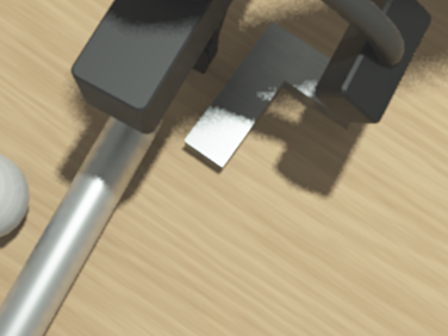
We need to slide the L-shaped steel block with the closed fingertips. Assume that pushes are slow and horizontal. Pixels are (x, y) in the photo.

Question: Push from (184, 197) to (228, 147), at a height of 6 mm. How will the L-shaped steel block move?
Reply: It slides along with almost no turn.
